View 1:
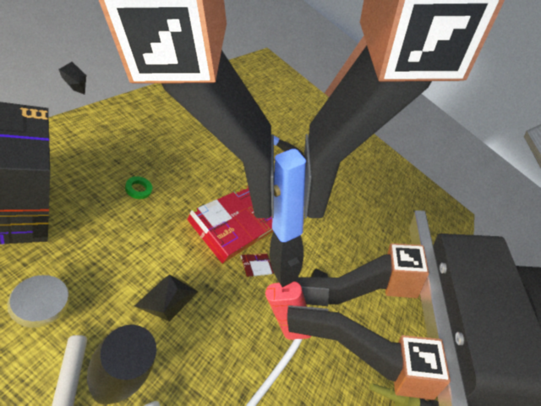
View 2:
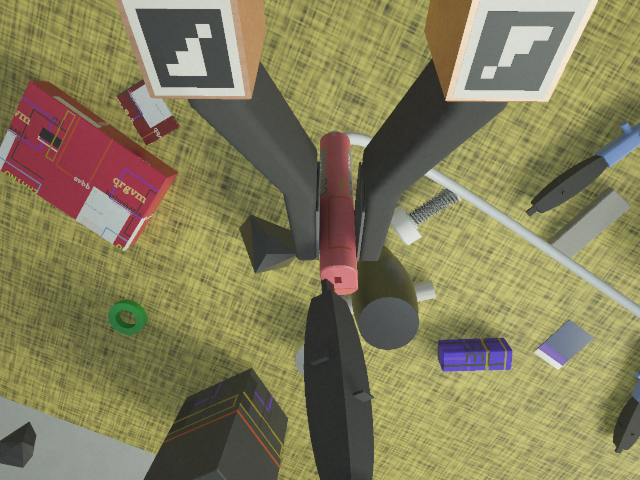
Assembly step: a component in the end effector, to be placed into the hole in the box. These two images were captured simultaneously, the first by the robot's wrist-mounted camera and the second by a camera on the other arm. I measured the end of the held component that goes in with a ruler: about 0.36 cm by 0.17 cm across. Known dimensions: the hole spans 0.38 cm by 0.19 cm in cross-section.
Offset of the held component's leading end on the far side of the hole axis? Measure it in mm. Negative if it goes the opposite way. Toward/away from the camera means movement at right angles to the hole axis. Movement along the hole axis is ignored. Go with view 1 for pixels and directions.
2.7

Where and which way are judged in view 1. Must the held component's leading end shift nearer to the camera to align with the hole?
yes

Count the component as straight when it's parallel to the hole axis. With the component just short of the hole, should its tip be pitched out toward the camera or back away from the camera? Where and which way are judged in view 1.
Out toward the camera

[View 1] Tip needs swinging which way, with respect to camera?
Toward the camera.

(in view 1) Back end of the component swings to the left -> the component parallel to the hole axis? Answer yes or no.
yes

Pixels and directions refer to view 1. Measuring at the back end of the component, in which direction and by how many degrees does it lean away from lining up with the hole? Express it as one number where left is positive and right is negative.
-9°

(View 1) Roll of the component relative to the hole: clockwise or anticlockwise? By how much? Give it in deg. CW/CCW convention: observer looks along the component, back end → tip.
Unclear from this view: probably between 6 degrees anticlockwise and 38 degrees anticlockwise. A closer look or another angle would help.

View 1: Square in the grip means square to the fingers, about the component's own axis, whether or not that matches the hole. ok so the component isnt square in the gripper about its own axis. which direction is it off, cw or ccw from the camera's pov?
ccw

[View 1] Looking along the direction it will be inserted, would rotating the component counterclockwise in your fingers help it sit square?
No
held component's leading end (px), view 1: [285, 284]
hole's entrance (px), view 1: [285, 290]
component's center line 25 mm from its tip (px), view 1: [286, 259]
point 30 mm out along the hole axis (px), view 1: [272, 254]
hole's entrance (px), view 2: [337, 280]
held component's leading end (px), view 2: [327, 282]
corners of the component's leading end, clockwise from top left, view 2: [320, 280], [326, 278], [333, 284], [328, 286]
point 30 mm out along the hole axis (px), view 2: [340, 400]
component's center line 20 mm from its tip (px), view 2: [334, 351]
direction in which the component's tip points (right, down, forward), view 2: [-0.07, -0.72, 0.69]
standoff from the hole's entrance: 0.5 mm
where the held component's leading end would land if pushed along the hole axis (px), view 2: [327, 280]
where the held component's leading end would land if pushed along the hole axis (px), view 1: [285, 284]
